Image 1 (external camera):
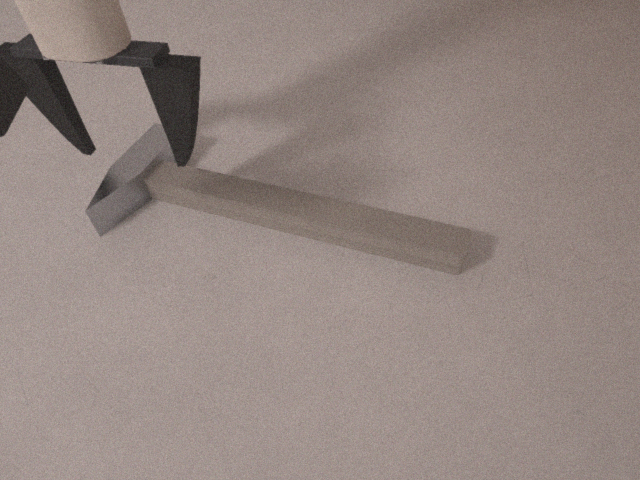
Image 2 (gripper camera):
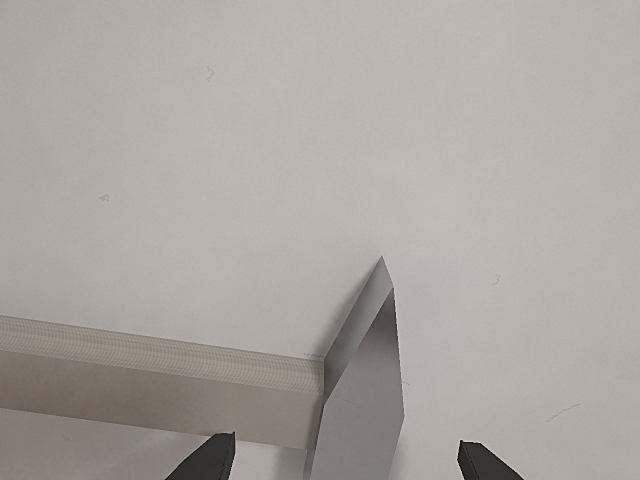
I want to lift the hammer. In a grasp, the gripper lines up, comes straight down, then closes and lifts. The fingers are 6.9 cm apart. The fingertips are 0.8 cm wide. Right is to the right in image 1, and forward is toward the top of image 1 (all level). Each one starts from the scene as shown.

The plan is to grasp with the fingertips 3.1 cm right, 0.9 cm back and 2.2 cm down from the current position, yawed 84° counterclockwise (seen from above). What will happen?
It's held firmly, and lifts cleanly.

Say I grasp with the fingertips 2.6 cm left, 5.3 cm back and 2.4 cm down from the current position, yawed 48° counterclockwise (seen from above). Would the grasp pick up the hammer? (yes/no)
no

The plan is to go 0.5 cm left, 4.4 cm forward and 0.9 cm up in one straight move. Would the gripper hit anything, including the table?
No.
